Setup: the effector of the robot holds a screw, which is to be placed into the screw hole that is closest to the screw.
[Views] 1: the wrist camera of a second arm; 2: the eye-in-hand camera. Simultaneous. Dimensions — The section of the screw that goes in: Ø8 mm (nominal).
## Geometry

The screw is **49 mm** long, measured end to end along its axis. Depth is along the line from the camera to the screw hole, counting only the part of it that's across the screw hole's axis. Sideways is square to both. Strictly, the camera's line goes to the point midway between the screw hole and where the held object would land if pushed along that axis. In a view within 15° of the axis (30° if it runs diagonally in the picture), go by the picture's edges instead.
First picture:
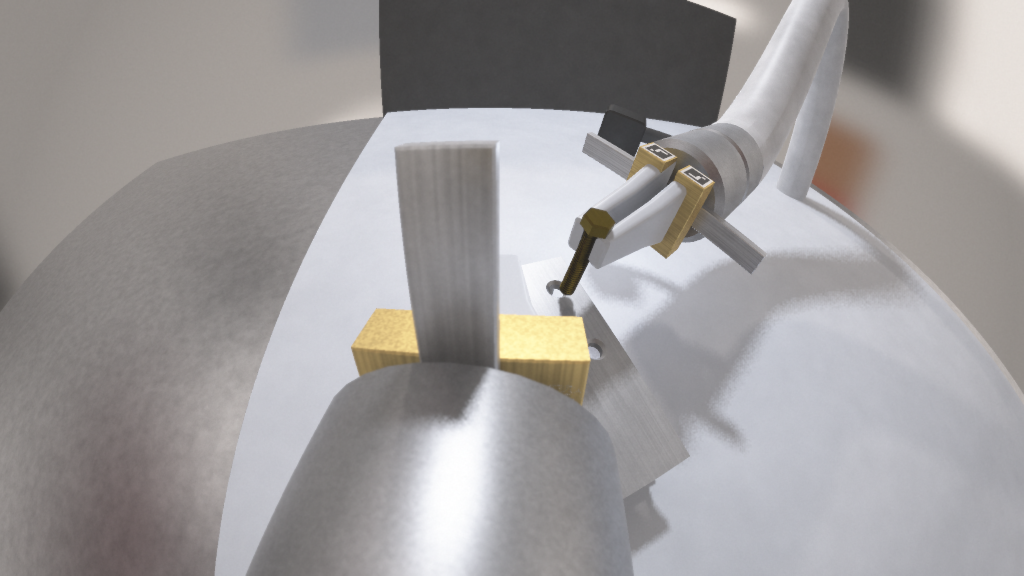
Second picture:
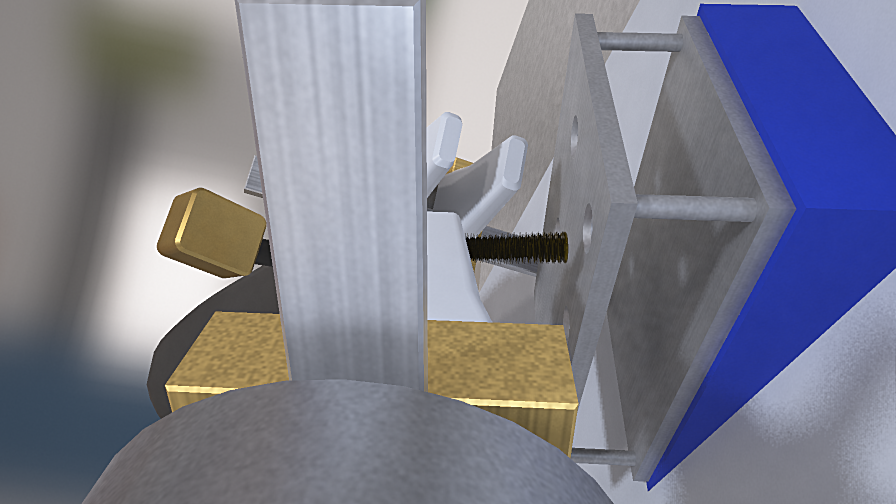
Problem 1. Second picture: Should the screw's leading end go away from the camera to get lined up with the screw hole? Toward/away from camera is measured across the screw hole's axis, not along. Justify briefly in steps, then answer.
The second picture: tip at (566,247), screw hole at (587,228)
The first picture: tip at (566,289), screw hole at (557,288)
Let g be the gap along the axis, d the offset away from the second picture's camera, and s the offset downward in the second picture
s ≈ 4.7 mm
In the second picture it looks 4.8 mm out along the axis: 0.98 g + 0.18 d = 4.8
In the first picture it looks 1.1 mm out along the axis: 0.68 g - 0.73 d - 0.03 s = 1.1
Solving: g = 4.4 mm, d = 2.4 mm
Answer: no

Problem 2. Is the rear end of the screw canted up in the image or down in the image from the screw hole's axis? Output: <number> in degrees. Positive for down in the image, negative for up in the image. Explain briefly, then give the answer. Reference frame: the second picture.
Tip at (566,247)
20 mm back along its center line: (483,248)
If it were straight, that would be at (483,244)
The difference has a component of 4.1 px down in the image
At about 4.12 px/mm, that's 4.1 / 4.12 = 1.0 mm
Its rear end leans asin(1.0 / 20) = 3° that way, so its tip points up in the image
Answer: +3

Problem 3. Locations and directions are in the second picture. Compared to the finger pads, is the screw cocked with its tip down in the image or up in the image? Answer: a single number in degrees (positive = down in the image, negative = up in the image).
-3

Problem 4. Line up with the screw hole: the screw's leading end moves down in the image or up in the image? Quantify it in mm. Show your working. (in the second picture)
Tip at (566,247), screw hole at (587,228)
Gap along the axis ≈ 4.4 mm
Pushed straight in, it lands at (584,248)
Its miss has a component of 19.7 px down in the image
Scale that way ≈ 4.19 px/mm
Offset = 19.7 / 4.19 = 4.7 mm
Answer: up, 4.7 mm

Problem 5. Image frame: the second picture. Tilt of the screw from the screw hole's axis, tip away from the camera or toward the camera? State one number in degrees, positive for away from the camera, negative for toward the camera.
-1
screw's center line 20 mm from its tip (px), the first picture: (579,263)
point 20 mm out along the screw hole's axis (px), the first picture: (566,262)
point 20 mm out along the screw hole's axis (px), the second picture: (502,225)
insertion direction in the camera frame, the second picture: [1.00, 0.04, -0.04]
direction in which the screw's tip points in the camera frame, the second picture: [1.00, -0.01, -0.07]
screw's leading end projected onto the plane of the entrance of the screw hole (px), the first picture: (564,295)
